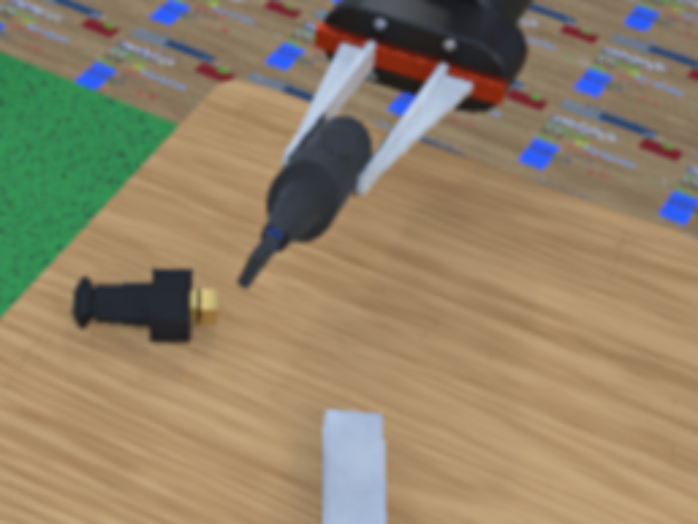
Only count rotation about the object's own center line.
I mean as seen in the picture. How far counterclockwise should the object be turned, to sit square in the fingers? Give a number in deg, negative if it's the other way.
16
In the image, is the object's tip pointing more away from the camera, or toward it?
toward
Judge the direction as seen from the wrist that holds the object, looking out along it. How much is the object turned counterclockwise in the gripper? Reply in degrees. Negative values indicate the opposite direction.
16
